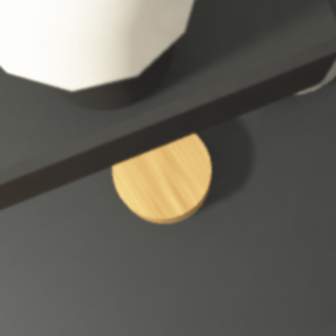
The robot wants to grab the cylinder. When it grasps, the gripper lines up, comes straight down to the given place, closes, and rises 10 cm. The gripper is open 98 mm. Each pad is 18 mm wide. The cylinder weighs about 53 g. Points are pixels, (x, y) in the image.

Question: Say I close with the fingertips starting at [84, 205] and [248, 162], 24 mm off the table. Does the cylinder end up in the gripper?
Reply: Yes
